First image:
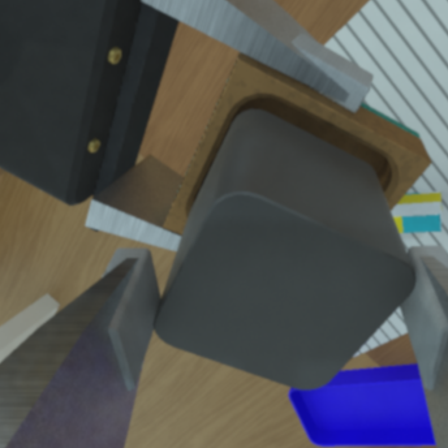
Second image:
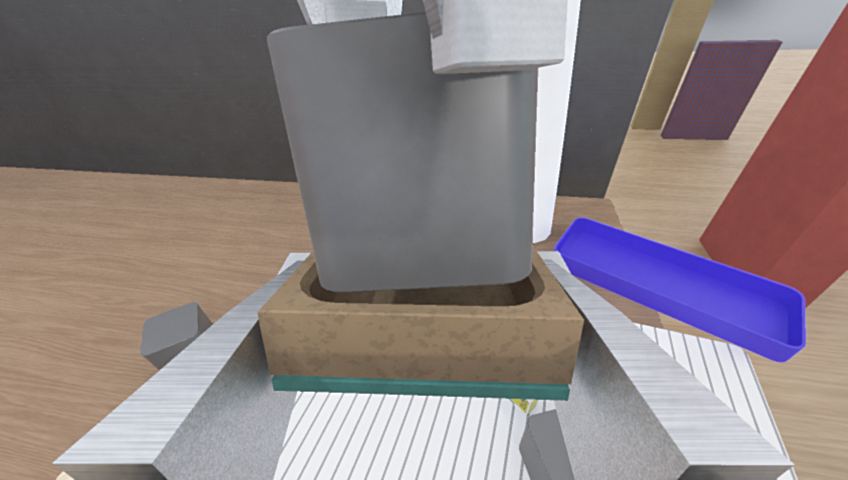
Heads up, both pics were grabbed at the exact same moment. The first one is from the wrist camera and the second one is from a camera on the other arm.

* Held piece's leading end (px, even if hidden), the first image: (279, 200)
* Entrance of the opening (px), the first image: (287, 197)
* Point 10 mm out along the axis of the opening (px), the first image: (287, 214)
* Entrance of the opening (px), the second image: (424, 250)
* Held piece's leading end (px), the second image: (426, 246)
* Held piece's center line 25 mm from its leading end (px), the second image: (419, 161)
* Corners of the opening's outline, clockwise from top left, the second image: (353, 220), (503, 222), (547, 302), (294, 297)
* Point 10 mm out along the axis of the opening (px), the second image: (424, 219)
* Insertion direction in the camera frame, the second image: [0.00, 0.93, 0.36]
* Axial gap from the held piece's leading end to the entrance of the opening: 2.6 mm
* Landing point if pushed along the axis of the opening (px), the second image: (426, 254)
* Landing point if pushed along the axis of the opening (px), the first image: (280, 196)
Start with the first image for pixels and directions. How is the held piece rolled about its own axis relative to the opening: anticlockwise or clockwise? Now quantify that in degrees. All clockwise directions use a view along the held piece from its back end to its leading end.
0.0 deg
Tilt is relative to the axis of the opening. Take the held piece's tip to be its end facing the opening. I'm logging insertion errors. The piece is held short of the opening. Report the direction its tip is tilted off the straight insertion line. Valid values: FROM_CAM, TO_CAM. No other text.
FROM_CAM
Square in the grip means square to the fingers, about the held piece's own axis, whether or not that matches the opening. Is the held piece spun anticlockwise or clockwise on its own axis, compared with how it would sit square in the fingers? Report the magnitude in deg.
28.4 deg clockwise
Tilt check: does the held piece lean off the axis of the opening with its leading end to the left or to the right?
Left
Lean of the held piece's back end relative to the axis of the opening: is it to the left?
No
